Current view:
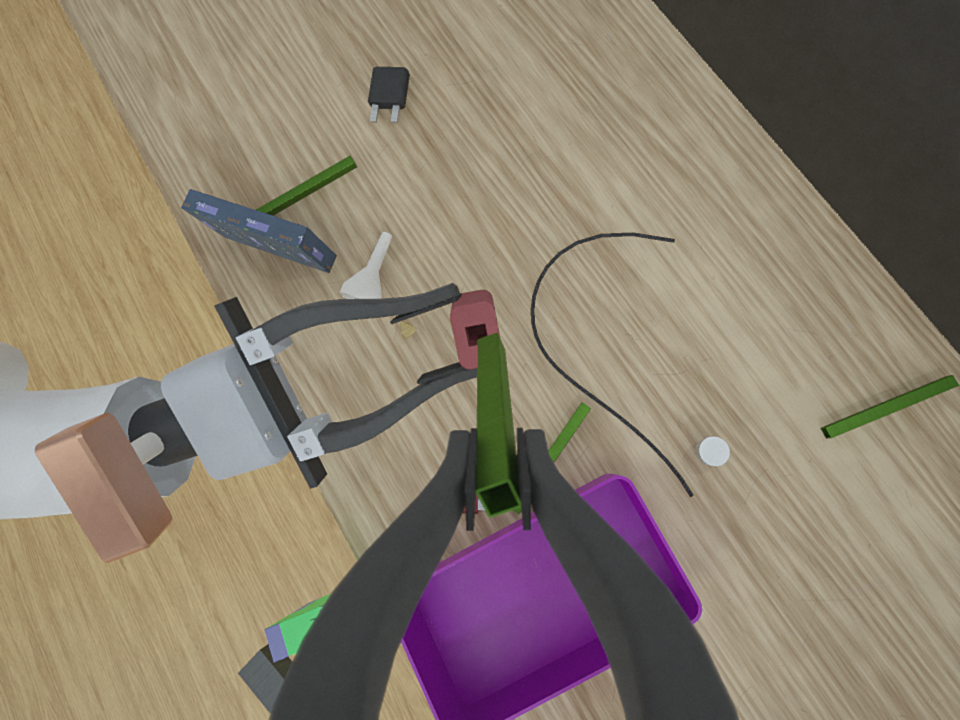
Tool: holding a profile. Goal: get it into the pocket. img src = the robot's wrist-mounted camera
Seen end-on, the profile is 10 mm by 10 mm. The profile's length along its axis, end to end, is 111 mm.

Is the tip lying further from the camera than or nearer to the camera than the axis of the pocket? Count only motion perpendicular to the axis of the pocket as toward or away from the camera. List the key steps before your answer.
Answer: Tip at (491, 345), pocket at (477, 335)
Gap along the axis ≈ 23.8 mm
Pushed straight in, it lands at (490, 331)
Its miss has a component of 2.6 px nearer to the camera
Scale that way ≈ 1.96 px/mm
Offset = 2.6 / 1.96 = 1.3 mm
Final answer: nearer
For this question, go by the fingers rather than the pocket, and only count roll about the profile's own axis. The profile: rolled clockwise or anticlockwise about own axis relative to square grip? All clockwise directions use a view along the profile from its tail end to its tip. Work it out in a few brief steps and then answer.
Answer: Across its tip, its midline runs from (481, 349) to (501, 341)
Square in the fingers, that would run from (480, 345) to (502, 345)
So it's rolled about 22° anticlockwise
Final answer: anticlockwise
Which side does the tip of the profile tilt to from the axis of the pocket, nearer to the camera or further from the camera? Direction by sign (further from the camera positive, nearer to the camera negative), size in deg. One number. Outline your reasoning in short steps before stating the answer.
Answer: Tip at (491, 345)
50 mm back along its center line: (494, 395)
If it were straight, that would be at (495, 383)
The difference has a component of 12.3 px further from the camera
At about 2.54 px/mm, that's 12.3 / 2.54 = 4.8 mm
Its tail end leans asin(4.8 / 50) = 6° that way, so its tip points nearer to the camera
Final answer: -6
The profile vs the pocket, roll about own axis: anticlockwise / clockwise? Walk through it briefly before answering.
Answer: Across its tip, its midline runs from (481, 349) to (501, 341)
Matched to the pocket, that would run from (480, 347) to (502, 343)
So it's rolled about 12° anticlockwise
Final answer: anticlockwise
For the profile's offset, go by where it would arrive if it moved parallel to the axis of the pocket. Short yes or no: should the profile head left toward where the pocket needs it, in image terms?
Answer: Yes
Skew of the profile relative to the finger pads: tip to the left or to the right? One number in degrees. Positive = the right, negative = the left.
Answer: -1
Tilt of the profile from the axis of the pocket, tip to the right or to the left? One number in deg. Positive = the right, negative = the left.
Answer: 1
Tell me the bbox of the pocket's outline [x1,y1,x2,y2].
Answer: [464, 323, 489, 346]
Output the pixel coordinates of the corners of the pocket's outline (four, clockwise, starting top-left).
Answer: (464, 327), (485, 323), (489, 343), (468, 346)
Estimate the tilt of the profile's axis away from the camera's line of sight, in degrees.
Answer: 22
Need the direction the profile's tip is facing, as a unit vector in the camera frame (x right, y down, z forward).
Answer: [0.00, -0.39, 0.92]
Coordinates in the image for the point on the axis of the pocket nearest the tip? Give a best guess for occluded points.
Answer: (477, 349)
